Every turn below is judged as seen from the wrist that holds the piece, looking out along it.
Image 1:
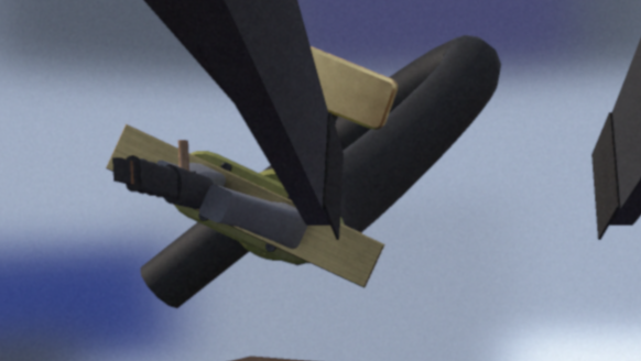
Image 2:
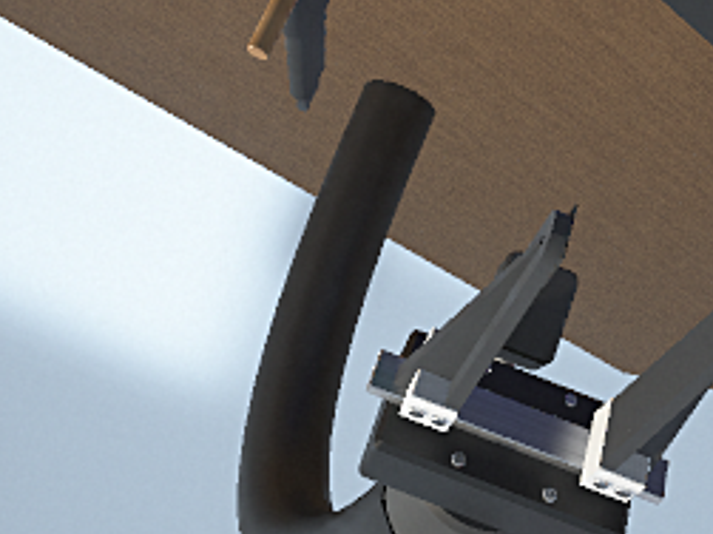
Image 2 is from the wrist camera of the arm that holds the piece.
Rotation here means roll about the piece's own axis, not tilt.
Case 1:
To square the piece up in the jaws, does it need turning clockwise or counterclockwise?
counterclockwise
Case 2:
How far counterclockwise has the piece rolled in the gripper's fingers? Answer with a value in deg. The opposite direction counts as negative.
-27
